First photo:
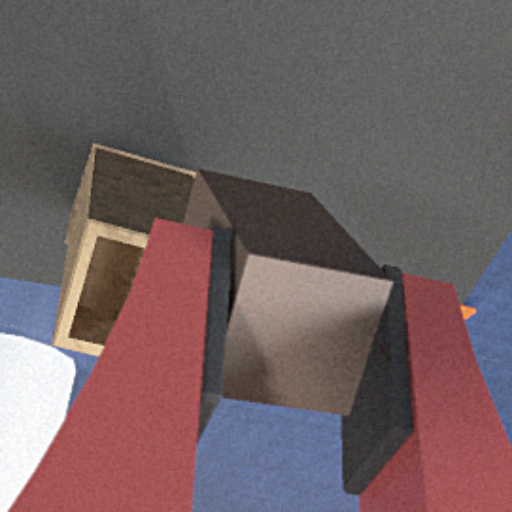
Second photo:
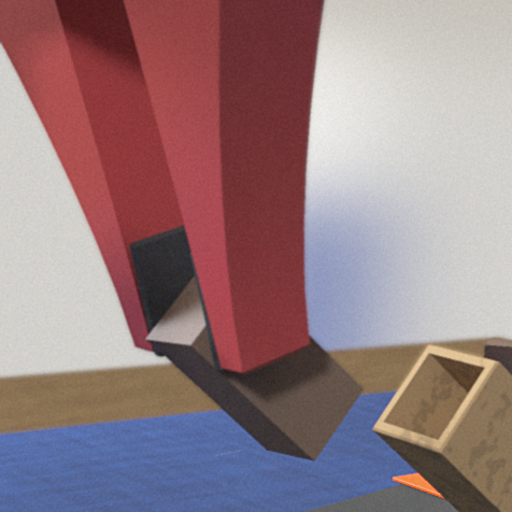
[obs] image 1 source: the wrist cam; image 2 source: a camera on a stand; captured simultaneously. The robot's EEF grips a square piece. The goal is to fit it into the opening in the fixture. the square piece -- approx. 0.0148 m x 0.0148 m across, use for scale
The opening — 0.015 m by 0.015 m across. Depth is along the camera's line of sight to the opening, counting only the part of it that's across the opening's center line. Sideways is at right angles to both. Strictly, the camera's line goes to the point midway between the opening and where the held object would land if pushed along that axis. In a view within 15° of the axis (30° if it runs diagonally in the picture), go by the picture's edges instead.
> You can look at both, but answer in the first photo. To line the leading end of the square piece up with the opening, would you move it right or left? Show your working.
Tip at (239, 236), opening at (136, 300)
Gap along the axis ≈ 11.4 mm
Pushed straight in, it lands at (229, 214)
Its miss has a component of 110.0 px right
Scale that way ≈ 7.39 px/mm
Offset = 110.0 / 7.39 = 14.9 mm
Answer: Left
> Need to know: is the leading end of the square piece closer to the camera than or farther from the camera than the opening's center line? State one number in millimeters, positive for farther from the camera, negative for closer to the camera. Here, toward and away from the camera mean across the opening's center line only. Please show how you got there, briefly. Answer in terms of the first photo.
The first photo: tip at (239, 236), opening at (136, 300)
The second photo: tip at (314, 420), opening at (433, 395)
Let g be the gap along the axis, d the offset away from the first photo's camera, and s the offset to the right in the first photo
s ≈ 14.9 mm
In the first photo it looks -7.1 mm out along the axis: 0.33 g + 0.93 d - 0.16 s = -7.1
In the second photo it looks 11.1 mm out along the axis: 0.79 g + 0.46 d + 0.42 s = 11.1
Solving: g = 11.4 mm, d = -9.1 mm
Answer: -9.1
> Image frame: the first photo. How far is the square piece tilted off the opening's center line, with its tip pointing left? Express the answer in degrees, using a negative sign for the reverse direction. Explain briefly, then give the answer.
Tip at (239, 236)
30 mm back along its center line: (300, 337)
If it were straight, that would be at (277, 319)
The difference has a component of 19.7 px right
At about 10.36 px/mm, that's 19.7 / 10.36 = 1.9 mm
Its back end leans asin(1.9 / 30) = 4° that way, so its tip points left
Answer: 4
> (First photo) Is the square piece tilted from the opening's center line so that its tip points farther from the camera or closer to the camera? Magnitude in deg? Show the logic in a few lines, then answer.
If it were straight, the square piece would be seen about 17° from end-on
It's seen about 22° from end-on
Its back end leans 22 - 17 = 5° farther from the camera, so its tip points closer to the camera
Answer: Closer, 5°
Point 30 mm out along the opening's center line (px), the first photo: (141, 391)
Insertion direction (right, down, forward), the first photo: [-0.17, -0.27, 0.95]
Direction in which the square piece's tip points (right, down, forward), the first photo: [-0.24, -0.33, 0.91]
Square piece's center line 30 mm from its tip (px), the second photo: (196, 306)
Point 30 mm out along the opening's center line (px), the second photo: (329, 290)
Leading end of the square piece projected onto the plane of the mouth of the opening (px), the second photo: (354, 456)
